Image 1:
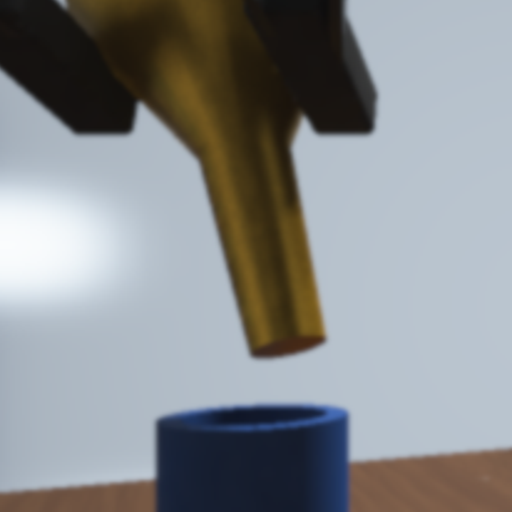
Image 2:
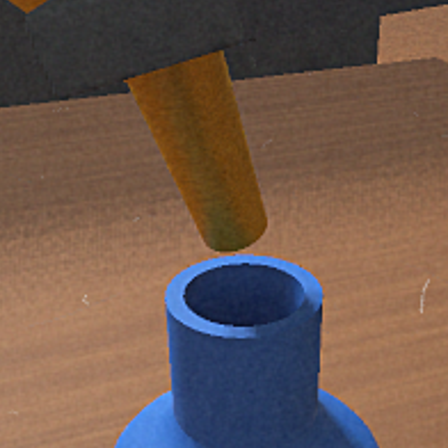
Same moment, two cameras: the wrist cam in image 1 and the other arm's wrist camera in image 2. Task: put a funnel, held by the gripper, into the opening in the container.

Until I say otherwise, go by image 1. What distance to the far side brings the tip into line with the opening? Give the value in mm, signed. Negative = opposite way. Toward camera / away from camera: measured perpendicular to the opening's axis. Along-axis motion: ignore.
-0.3
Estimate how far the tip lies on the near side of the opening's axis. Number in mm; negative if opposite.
-0.3
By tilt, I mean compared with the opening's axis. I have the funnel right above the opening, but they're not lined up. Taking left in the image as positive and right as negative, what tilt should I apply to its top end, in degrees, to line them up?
-11°
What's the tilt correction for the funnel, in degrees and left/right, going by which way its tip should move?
11° left
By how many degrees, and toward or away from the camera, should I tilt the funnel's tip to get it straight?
18 degrees, away from the camera.
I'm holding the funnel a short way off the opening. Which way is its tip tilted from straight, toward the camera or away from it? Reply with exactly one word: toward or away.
toward
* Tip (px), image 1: [289, 347]
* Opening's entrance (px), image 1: [255, 415]
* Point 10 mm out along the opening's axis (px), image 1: [255, 342]
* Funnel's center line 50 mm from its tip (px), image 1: [219, 35]
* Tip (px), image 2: [234, 228]
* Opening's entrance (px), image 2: [243, 292]
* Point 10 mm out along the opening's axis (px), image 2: [243, 236]
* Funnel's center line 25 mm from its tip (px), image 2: [185, 93]
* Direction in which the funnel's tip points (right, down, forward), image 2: [0.26, 0.66, 0.70]
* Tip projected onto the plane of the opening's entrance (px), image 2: [235, 279]
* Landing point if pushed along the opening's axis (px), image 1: [289, 413]
